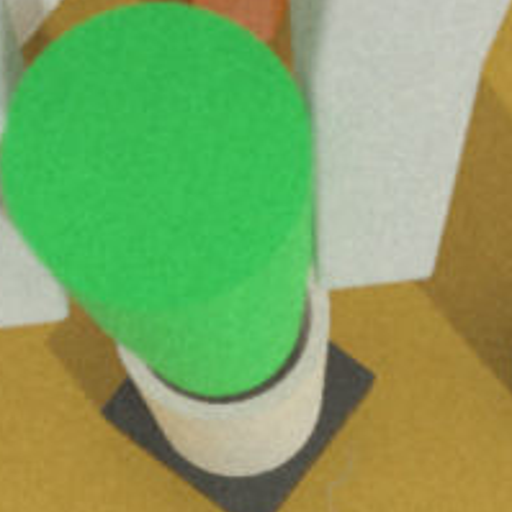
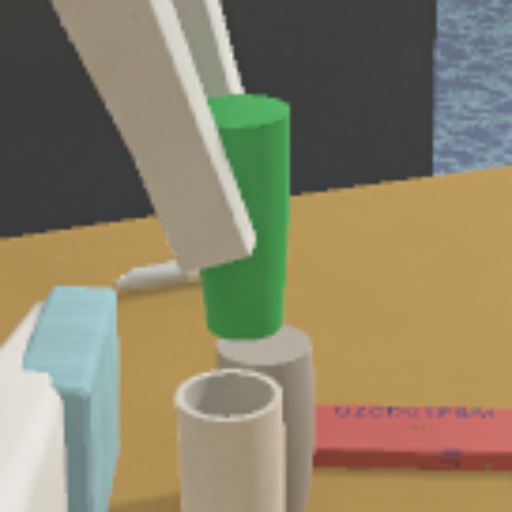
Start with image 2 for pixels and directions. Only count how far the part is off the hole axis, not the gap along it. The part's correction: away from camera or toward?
Away from the camera.
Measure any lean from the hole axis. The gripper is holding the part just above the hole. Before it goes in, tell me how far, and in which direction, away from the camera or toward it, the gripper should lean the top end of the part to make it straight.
2 degrees, away from the camera
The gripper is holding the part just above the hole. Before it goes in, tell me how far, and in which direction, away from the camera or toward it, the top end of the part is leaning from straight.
2 degrees, toward the camera
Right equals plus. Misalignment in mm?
3.7 mm
